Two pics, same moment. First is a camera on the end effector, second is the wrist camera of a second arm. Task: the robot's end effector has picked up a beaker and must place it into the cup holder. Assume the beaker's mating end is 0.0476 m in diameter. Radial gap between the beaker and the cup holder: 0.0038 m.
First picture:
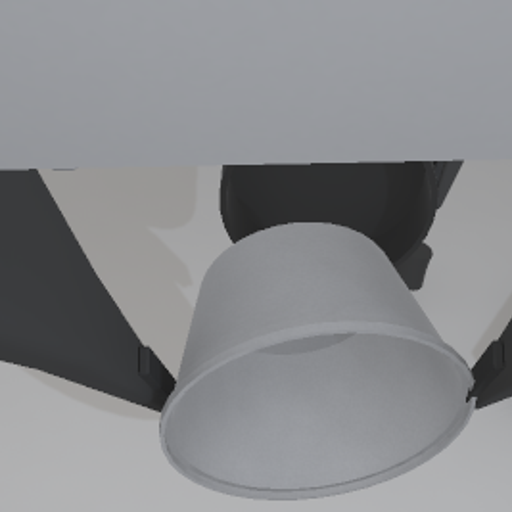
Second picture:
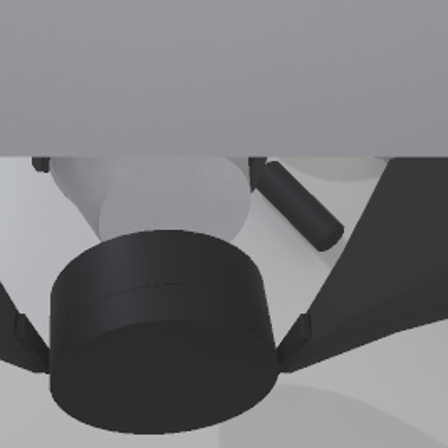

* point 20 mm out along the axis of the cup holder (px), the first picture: (329,257)
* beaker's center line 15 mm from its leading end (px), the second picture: (164,185)
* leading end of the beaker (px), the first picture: (296,295)
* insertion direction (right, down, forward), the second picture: [0.08, 0.87, -0.49]
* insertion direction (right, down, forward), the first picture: [0.00, -0.81, 0.59]
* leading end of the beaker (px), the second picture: (175,217)

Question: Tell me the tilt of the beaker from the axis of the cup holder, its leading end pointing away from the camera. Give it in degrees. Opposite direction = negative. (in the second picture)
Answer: -3

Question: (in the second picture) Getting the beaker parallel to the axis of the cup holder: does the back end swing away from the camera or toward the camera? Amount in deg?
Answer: 3° toward
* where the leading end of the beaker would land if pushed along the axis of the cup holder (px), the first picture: (297,208)
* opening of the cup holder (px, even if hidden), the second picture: (157,303)
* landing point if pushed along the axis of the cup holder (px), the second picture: (186,306)

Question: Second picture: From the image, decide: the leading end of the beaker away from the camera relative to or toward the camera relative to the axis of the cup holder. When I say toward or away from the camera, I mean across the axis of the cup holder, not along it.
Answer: away

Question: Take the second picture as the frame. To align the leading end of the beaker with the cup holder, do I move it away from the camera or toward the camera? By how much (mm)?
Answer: 3 mm toward
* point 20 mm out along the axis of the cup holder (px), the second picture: (152,248)
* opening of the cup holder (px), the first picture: (328,207)
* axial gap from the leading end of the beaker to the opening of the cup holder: 33 mm

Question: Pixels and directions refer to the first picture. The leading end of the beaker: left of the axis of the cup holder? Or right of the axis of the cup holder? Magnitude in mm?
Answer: 8 mm left

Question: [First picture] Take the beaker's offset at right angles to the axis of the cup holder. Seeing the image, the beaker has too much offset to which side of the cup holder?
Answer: The left
